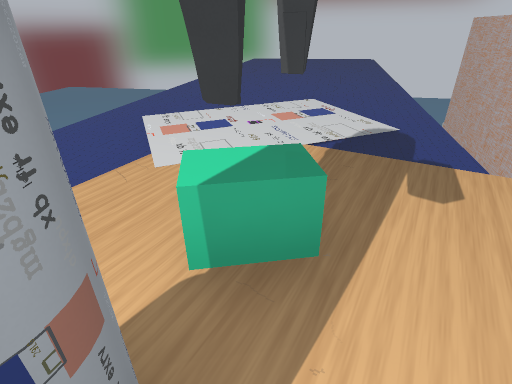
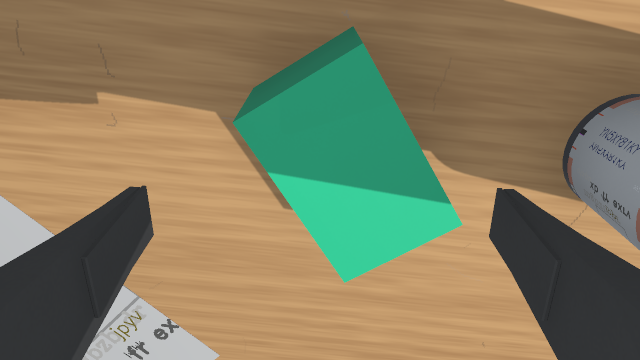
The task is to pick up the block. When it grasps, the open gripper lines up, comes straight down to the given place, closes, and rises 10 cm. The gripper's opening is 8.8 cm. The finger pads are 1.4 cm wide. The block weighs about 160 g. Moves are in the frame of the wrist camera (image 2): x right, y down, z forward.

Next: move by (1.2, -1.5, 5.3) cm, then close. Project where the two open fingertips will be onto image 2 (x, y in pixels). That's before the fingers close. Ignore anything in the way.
(233, 161) and (471, 162)

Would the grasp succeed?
Yes.
